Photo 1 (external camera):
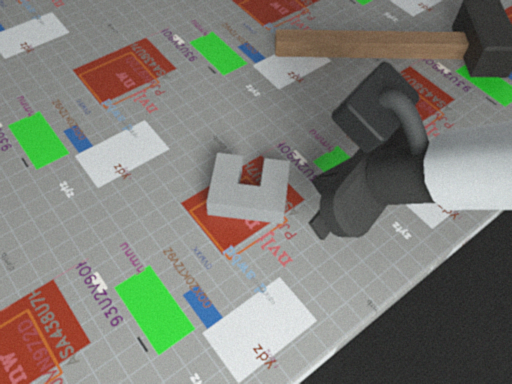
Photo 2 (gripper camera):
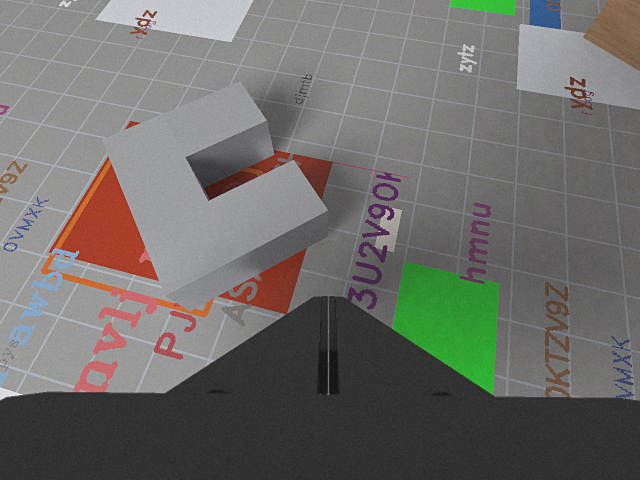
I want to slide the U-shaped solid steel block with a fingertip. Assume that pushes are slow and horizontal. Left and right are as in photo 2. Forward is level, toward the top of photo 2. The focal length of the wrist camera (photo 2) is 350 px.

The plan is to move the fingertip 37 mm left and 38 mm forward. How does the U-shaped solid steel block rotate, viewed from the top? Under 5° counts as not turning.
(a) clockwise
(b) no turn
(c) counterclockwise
b

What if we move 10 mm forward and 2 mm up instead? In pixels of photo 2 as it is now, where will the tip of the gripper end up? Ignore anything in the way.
(328, 282)
